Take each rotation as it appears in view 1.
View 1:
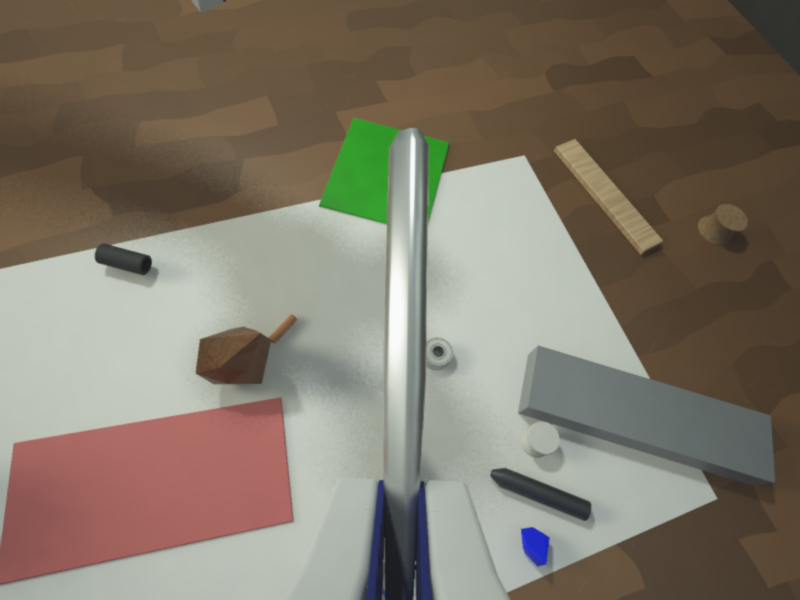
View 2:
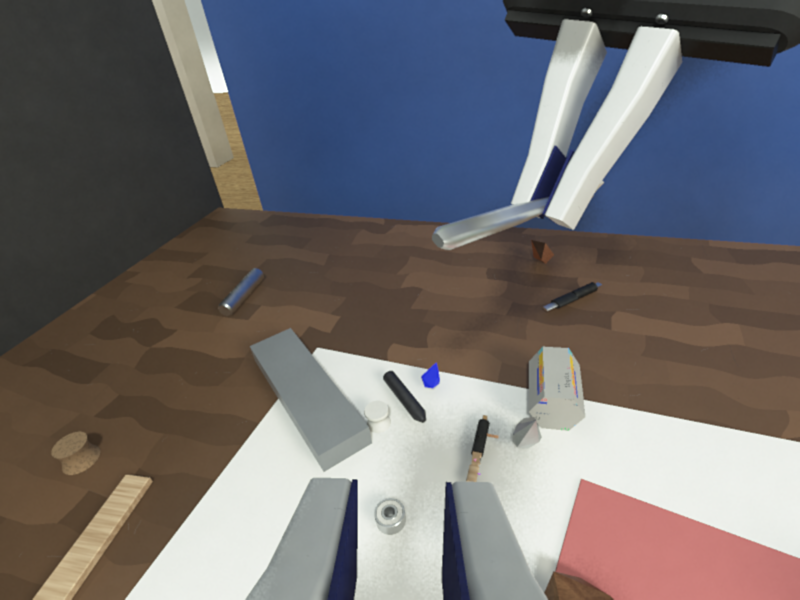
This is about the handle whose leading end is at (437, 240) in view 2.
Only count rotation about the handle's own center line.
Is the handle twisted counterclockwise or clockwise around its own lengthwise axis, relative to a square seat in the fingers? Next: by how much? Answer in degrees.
27° counterclockwise
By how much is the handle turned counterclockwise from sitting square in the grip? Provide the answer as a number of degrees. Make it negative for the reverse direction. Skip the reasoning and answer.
27
